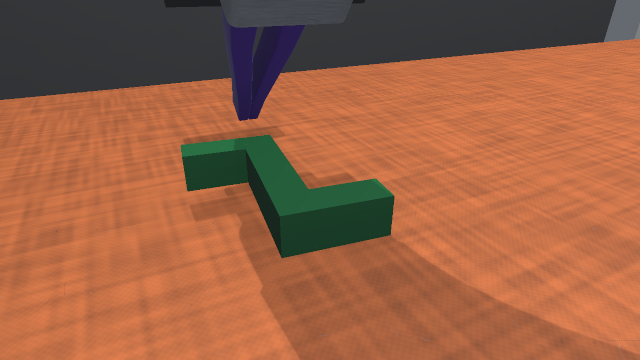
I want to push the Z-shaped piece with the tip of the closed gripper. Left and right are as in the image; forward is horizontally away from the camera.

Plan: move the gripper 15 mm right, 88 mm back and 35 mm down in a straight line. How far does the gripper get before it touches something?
About 19 mm
